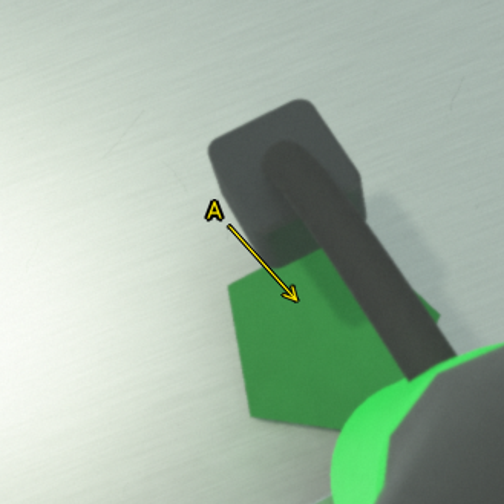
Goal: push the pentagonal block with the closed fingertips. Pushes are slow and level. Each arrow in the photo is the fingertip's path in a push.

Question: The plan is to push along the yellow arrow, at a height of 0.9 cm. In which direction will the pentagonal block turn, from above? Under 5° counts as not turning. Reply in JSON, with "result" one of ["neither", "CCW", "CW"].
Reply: {"result": "neither"}
